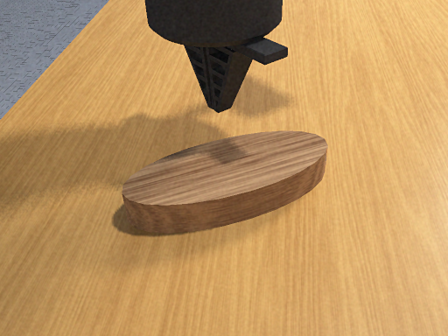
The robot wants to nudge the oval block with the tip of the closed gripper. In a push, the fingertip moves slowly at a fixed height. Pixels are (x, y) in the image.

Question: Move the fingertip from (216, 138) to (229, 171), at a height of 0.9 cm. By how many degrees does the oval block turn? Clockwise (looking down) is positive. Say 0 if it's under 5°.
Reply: 0
